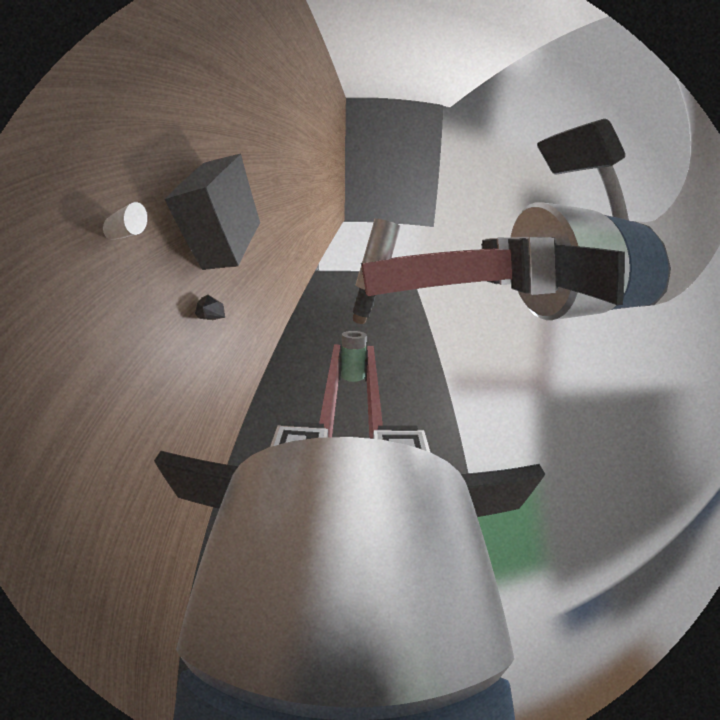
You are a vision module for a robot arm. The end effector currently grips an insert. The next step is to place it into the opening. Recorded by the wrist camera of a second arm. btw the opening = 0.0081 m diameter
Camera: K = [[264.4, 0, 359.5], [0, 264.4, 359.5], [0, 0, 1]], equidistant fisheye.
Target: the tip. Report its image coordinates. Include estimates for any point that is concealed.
(358, 321)
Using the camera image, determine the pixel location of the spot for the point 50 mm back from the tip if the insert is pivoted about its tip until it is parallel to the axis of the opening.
(363, 226)
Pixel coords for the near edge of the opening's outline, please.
(354, 336)
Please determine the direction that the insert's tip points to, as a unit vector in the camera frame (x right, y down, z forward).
[-0.27, 0.87, 0.42]
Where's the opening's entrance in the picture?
(354, 334)
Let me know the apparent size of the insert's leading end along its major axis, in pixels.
11 px
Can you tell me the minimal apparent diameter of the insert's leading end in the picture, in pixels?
3 px
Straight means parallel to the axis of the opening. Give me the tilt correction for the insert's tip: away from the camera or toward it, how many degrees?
Toward the camera, 3°
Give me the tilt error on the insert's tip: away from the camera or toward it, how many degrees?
Away from the camera, 3°
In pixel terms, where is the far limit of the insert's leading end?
(358, 320)
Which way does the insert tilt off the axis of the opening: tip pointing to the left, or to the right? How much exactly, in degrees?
left, 13 deg
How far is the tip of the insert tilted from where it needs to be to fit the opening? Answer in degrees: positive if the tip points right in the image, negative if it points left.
-13°
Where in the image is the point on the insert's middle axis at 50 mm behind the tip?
(385, 230)
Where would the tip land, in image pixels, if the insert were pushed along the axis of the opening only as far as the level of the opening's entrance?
(357, 339)
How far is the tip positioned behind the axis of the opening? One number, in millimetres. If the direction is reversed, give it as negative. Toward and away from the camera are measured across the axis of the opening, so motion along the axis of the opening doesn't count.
-9.5
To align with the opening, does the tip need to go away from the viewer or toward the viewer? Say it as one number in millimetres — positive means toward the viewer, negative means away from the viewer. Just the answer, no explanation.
-9.5
